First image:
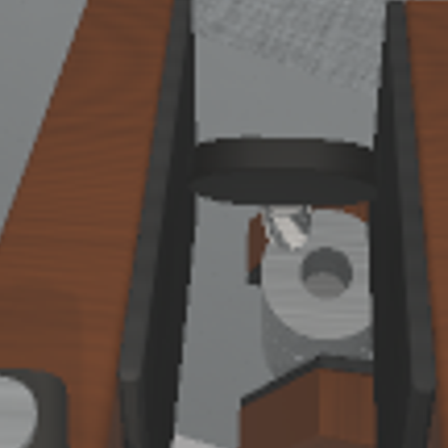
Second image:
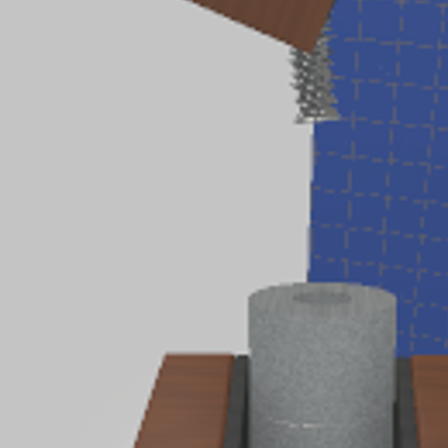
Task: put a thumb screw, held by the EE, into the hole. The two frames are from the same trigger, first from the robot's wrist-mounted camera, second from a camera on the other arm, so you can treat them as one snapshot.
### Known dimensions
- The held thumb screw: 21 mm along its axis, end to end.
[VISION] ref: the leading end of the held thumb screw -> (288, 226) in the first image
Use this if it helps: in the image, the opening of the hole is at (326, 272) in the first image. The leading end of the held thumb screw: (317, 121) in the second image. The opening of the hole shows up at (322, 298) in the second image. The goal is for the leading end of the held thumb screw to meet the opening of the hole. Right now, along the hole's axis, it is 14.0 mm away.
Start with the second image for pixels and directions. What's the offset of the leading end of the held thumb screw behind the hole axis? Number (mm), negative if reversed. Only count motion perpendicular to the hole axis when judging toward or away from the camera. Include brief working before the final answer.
The second image: tip at (317, 121), hole at (322, 298)
The first image: tip at (288, 226), hole at (326, 272)
Let g be the gap along the axis, d the offset away from the second image's camera, and s the offset to the right in the second image
s ≈ -0.5 mm
In the second image it looks 14.5 mm out along the axis: 0.97 g + 0.23 d = 14.5
In the first image it looks -3.7 mm across the axis (right is positive): -0.99 d - 0.12 s = -3.7
Solving: g = 14.0 mm, d = 3.8 mm
Answer: 3.8
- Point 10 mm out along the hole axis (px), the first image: (331, 237)
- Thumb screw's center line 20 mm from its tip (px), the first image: (282, 158)
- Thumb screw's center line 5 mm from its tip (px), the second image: (311, 58)
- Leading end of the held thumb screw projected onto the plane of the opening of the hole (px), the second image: (316, 288)
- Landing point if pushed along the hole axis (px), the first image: (286, 277)
